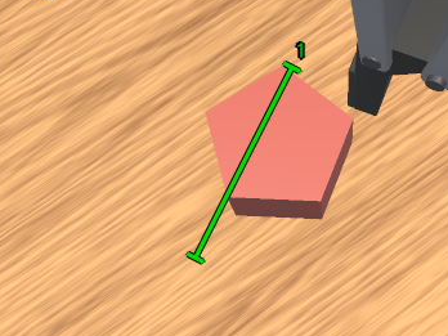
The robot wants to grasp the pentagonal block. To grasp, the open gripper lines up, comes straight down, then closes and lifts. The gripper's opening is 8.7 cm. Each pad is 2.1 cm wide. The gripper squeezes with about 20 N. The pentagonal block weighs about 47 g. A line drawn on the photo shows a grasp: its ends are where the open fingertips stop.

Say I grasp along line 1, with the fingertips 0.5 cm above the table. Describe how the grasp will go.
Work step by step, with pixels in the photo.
Open fingertips: (195, 257) and (291, 67)
Way in: clear.
The fingers overlap it by 2.1 cm from their tips.
Width at the pads: 5.4 cm
Once gripped, the pads press on it head-on.
Weight: about 47 g
Center of mass: (280, 149), 1.3 cm horizontally from the middle of where it's gripped
The pads can hold that.
Answer: It's held firmly, and lifts cleanly.
